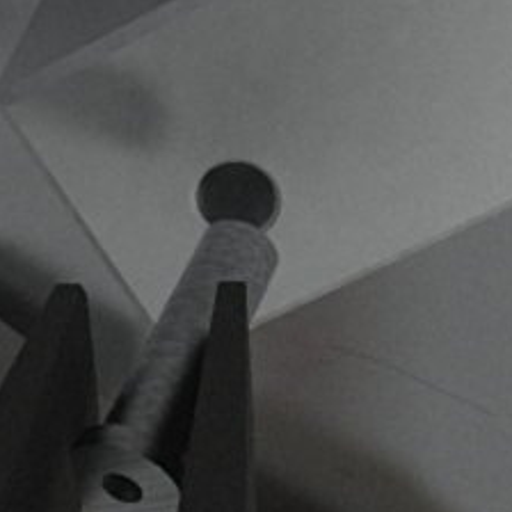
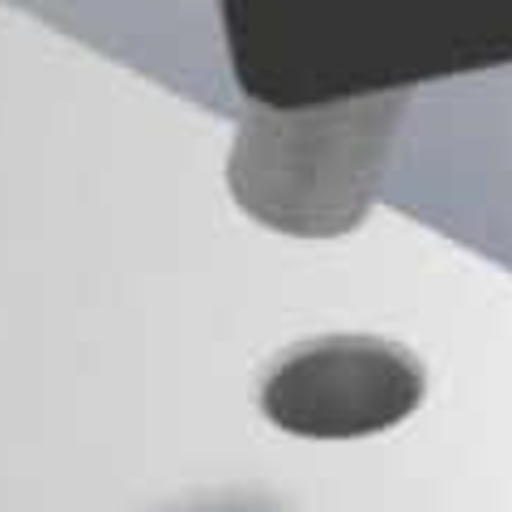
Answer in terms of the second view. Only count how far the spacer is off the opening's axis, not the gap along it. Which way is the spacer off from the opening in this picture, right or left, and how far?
Left, 0.9 mm
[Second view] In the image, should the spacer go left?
No
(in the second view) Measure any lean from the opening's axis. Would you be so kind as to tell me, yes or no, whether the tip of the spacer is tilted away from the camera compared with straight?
Yes
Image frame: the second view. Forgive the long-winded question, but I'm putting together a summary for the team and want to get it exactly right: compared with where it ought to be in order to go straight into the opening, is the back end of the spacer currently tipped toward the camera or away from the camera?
Toward
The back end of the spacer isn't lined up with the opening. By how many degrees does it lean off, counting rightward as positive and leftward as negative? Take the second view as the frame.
+17°
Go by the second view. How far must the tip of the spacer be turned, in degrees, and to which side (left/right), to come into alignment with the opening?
17 degrees, right
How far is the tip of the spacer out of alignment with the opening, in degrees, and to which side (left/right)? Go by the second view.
17 degrees, left
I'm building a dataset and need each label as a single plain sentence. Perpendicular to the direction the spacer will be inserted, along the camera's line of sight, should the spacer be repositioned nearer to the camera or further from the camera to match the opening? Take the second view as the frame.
It should be repositioned nearer to the camera.
